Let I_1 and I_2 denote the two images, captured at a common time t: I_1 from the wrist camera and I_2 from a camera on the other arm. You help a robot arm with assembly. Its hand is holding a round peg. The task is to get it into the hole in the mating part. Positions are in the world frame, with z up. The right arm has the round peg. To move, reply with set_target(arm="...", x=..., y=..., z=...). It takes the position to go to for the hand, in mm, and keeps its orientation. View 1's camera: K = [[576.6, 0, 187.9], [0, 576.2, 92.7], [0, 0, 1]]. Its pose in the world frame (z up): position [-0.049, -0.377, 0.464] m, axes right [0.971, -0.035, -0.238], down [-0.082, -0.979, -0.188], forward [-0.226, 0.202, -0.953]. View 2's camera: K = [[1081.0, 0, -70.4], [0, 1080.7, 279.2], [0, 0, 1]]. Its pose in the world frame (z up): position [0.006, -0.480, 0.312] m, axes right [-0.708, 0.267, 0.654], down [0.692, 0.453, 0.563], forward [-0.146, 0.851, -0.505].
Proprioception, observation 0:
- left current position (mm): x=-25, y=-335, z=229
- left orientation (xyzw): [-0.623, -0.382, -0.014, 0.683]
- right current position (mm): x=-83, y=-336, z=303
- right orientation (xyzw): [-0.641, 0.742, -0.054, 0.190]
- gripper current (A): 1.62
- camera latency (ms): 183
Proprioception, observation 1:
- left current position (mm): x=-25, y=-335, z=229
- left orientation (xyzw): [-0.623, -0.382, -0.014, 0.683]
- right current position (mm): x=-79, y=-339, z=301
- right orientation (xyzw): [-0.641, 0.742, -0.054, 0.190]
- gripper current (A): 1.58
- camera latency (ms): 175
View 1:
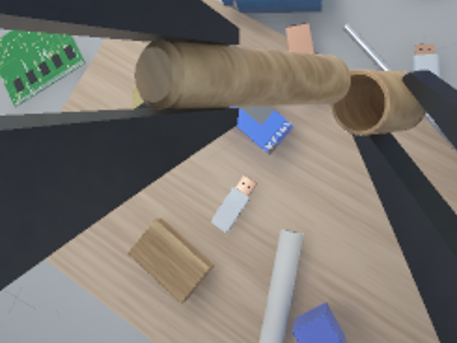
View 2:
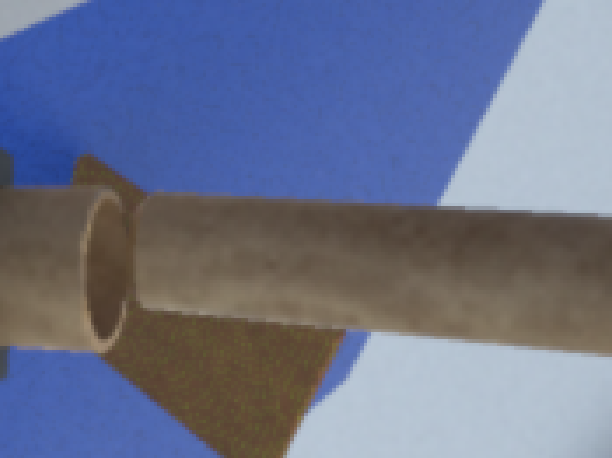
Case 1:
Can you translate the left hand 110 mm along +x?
set_target(arm="left", x=85, y=-335, z=229)
